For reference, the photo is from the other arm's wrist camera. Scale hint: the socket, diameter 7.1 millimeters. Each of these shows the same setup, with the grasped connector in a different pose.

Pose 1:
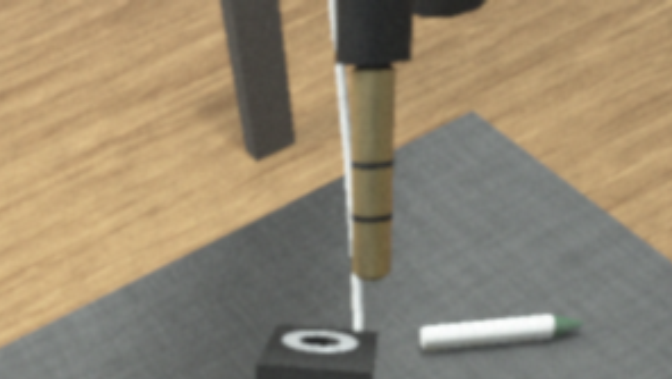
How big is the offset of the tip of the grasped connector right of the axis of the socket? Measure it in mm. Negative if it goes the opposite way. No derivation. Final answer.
7.6
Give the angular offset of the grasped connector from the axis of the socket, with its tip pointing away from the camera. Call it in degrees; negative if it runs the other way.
5
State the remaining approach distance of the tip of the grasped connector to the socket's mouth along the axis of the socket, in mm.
10.7 mm

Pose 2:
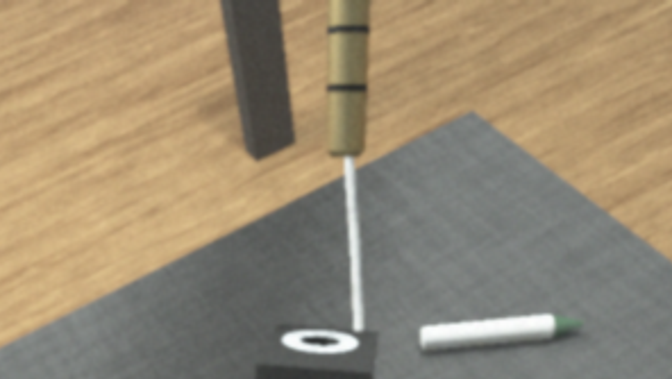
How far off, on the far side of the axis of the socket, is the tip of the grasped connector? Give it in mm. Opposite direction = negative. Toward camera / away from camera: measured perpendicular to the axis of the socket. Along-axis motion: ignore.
7.1
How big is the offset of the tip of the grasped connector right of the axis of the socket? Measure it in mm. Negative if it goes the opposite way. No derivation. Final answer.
2.1
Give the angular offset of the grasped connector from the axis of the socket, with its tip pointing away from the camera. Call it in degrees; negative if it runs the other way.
-1
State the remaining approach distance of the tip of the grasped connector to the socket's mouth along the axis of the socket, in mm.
27.7 mm

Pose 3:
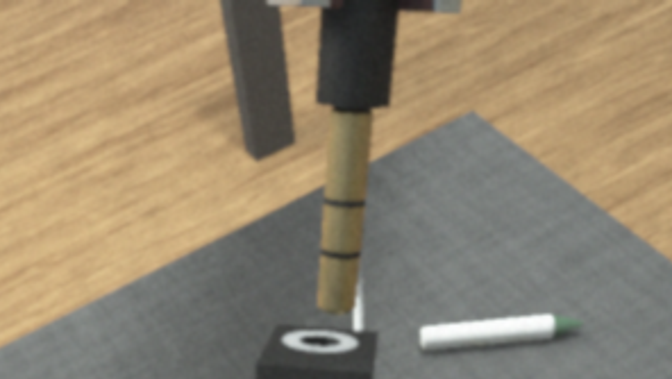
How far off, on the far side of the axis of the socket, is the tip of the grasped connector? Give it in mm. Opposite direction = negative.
-0.2
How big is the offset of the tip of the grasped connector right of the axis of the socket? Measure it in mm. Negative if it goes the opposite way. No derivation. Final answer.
2.4
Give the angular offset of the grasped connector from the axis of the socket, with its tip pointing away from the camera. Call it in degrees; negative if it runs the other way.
4
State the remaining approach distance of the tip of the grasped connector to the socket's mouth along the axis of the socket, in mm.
5.2 mm

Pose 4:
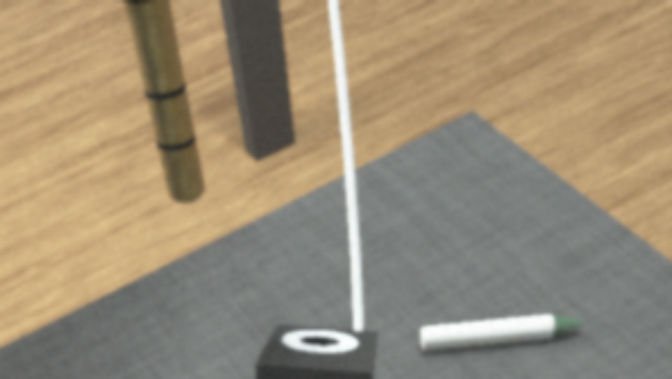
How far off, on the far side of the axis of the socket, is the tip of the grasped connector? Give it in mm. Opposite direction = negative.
11.2
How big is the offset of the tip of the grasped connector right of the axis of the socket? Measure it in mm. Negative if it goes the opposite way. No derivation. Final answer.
-22.6
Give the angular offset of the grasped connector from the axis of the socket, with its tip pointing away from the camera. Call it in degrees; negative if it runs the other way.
20
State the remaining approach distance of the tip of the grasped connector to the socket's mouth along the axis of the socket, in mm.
20.3 mm

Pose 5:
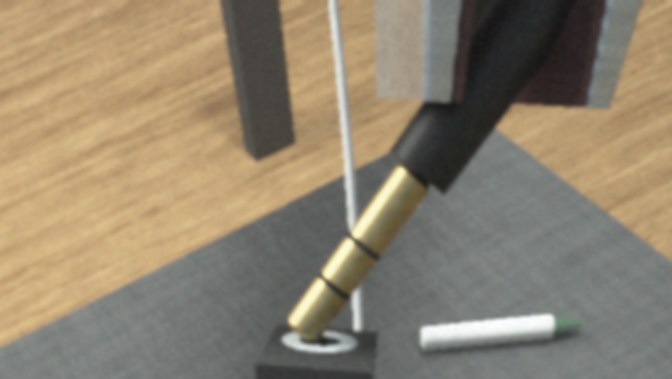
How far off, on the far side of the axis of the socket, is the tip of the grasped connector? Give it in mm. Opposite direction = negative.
-1.0
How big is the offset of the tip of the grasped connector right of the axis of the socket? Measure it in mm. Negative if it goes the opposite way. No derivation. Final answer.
-3.4
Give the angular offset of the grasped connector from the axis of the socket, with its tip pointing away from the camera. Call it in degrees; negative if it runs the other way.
-2
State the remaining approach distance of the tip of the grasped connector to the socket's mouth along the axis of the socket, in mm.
1.4 mm

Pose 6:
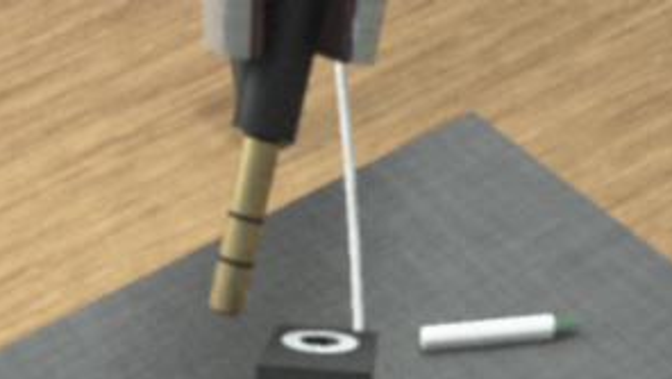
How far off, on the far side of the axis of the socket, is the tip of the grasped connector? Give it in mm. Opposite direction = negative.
14.3
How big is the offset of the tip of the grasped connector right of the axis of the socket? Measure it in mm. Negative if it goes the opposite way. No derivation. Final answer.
-16.7
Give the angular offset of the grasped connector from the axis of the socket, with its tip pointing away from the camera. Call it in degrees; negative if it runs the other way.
-1
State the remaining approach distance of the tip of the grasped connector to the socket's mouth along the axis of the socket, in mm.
0.6 mm

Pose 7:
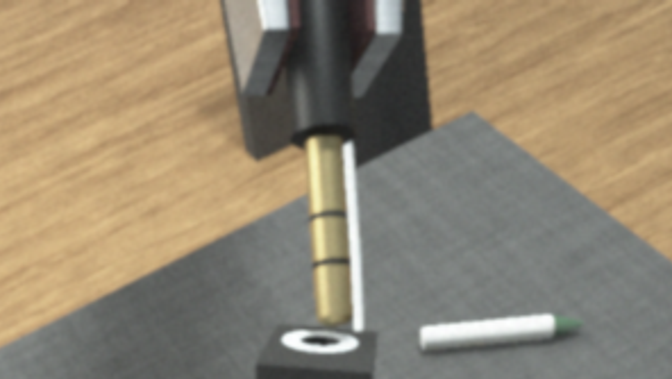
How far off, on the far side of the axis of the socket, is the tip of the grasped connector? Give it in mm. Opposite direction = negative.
0.7
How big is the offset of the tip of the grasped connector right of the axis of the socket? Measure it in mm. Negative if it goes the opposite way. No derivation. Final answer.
2.4
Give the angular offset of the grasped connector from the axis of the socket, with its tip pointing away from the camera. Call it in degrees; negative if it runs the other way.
-24
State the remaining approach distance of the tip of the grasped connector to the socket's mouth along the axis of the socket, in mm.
2.8 mm

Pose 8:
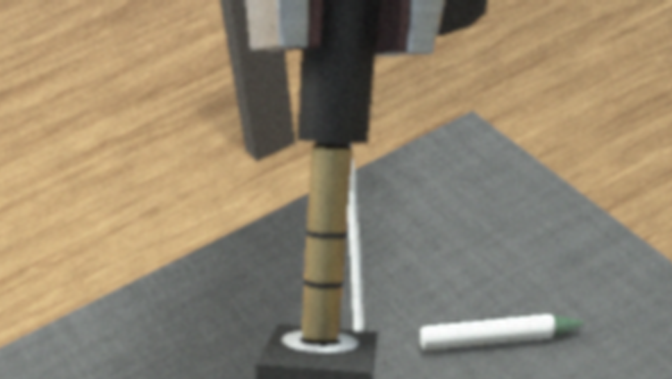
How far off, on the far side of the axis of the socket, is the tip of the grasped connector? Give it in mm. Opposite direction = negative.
0.0
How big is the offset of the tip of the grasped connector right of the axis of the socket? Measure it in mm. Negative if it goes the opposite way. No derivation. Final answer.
0.0
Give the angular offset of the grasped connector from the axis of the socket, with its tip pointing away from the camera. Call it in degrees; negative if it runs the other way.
0
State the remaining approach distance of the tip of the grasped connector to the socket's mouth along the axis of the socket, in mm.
0.1 mm
